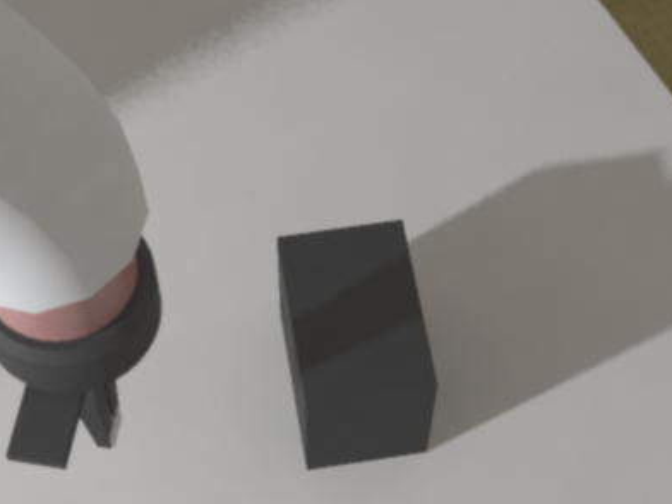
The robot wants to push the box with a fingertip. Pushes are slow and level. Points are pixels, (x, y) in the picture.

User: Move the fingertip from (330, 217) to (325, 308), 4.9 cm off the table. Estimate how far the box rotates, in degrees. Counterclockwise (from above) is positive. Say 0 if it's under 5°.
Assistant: 13
